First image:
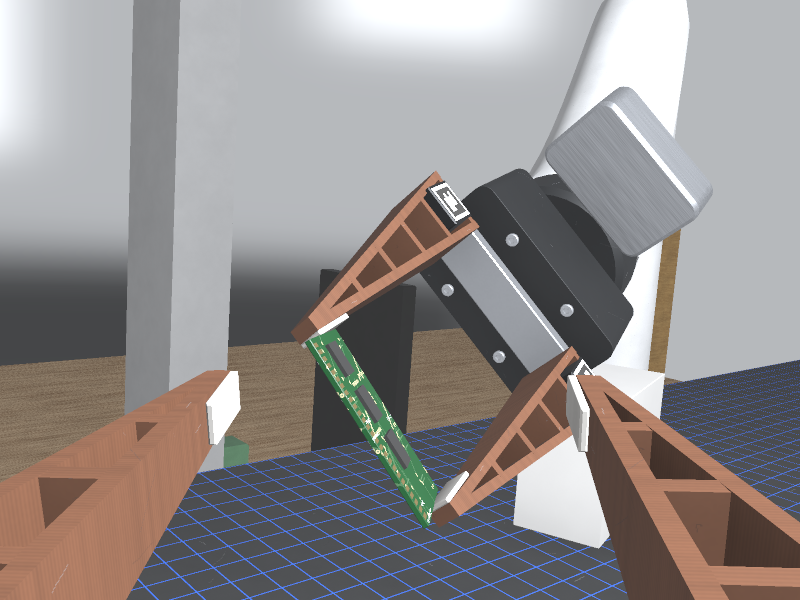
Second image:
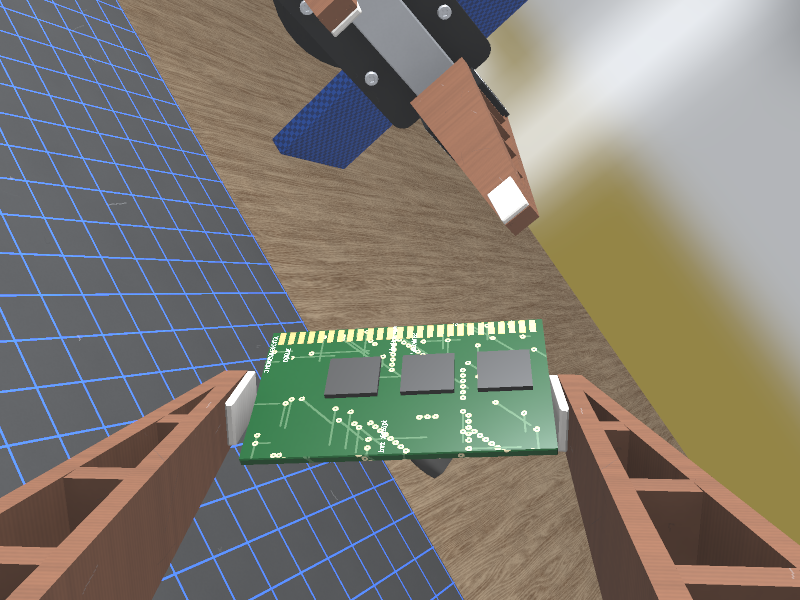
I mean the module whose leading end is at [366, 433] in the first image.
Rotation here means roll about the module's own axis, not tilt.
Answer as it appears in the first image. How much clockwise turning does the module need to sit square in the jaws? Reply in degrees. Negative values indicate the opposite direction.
-5

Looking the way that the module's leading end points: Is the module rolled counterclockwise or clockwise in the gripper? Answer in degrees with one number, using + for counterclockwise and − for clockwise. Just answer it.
5

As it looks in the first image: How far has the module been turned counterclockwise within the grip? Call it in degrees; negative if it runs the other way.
-5

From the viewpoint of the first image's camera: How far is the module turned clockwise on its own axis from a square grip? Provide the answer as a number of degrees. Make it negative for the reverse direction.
5
